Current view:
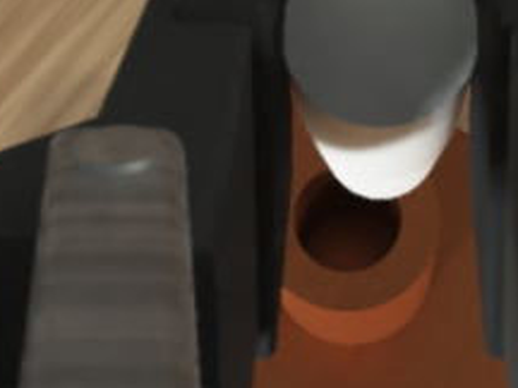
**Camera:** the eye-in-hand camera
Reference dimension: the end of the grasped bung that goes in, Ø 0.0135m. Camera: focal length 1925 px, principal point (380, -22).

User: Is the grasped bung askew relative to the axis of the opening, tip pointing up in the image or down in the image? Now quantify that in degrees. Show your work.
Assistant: Tip at (381, 143)
30 mm back along its center line: (380, 58)
If it were straight, that would be at (381, 66)
The difference has a component of 7.1 px up in the image
At about 12.77 px/mm, that's 7.1 / 12.77 = 0.6 mm
Its top leans asin(0.6 / 30) = 1° that way, so its tip points down in the image
Answer: 1° down
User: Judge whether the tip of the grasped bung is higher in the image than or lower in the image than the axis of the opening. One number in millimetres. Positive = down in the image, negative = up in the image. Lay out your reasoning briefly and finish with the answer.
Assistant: Tip at (381, 143), opening at (347, 218)
Gap along the axis ≈ 73.0 mm
Pushed straight in, it lands at (381, 255)
Its miss has a component of 37.1 px down in the image
Scale that way ≈ 7.8 px/mm
Offset = 37.1 / 7.8 = 4.8 mm
Answer: 4.8
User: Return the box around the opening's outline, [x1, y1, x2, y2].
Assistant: [293, 165, 401, 272]
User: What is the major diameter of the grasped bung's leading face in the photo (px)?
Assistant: 111
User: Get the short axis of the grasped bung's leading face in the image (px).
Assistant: 108
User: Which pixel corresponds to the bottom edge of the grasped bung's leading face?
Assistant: (381, 198)
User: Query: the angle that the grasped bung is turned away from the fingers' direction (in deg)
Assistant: 38
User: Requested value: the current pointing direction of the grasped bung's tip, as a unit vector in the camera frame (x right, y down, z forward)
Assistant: [0.00, 0.30, 0.96]
